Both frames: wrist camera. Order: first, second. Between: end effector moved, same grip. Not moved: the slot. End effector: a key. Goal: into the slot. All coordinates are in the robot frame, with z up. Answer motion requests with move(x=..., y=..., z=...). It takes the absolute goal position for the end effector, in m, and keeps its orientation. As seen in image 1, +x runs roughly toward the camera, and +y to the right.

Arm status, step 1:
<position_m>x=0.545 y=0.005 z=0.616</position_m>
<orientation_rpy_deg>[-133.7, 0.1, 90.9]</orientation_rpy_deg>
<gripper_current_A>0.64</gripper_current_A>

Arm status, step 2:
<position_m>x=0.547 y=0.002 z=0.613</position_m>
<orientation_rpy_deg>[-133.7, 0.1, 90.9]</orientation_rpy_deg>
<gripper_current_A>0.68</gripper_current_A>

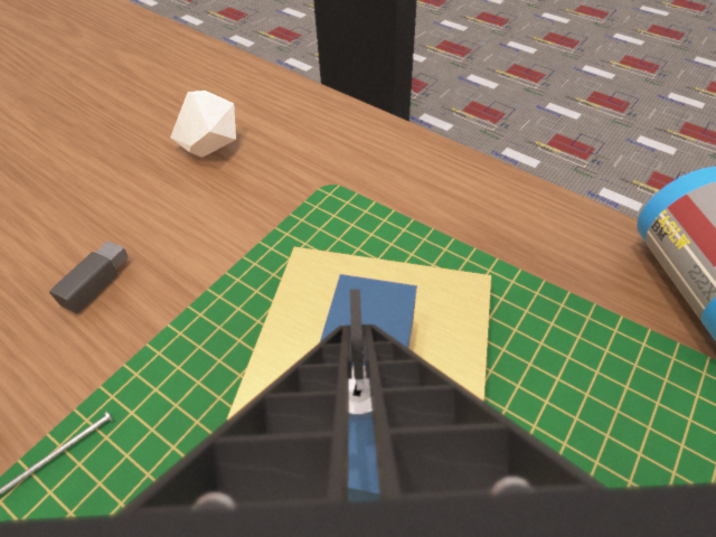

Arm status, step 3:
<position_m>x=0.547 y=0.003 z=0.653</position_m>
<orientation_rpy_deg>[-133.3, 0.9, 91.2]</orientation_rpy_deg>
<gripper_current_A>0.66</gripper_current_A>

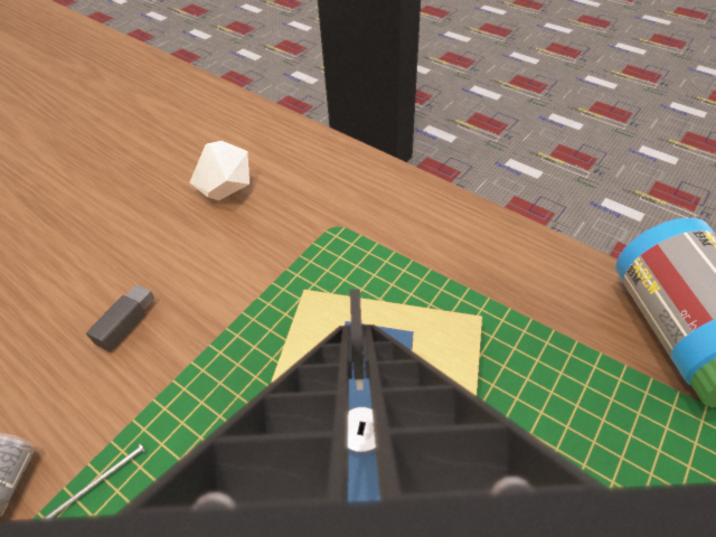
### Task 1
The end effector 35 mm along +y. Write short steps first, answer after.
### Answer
Now at x=0.547 y=0.003 z=0.653
Move by x=0.000 y=0.035 z=0.000
x: 0.547 + 0.000 = 0.547
y: 0.003 + 0.035 = 0.038
z: 0.653 + 0.000 = 0.653
Final answer: move(x=0.547, y=0.038, z=0.653)
